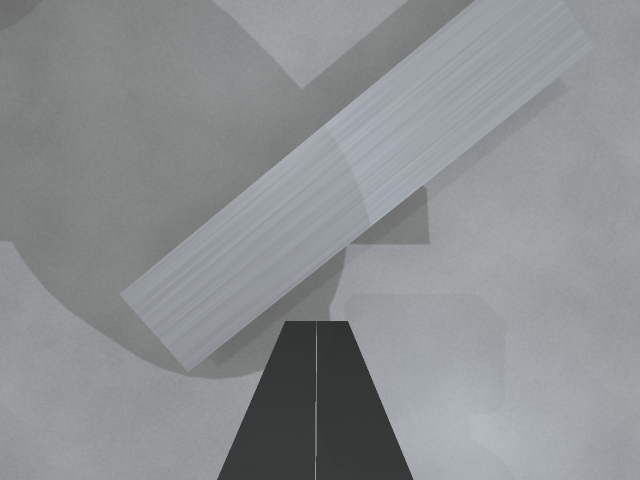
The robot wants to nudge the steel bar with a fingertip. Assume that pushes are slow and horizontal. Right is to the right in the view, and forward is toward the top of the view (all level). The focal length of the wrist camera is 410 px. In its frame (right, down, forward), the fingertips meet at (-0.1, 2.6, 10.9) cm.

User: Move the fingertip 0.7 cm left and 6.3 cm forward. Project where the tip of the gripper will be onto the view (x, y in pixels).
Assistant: (286, 90)

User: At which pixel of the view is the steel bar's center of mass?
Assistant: (347, 176)

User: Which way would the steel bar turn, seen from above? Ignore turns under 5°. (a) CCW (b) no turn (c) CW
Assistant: c
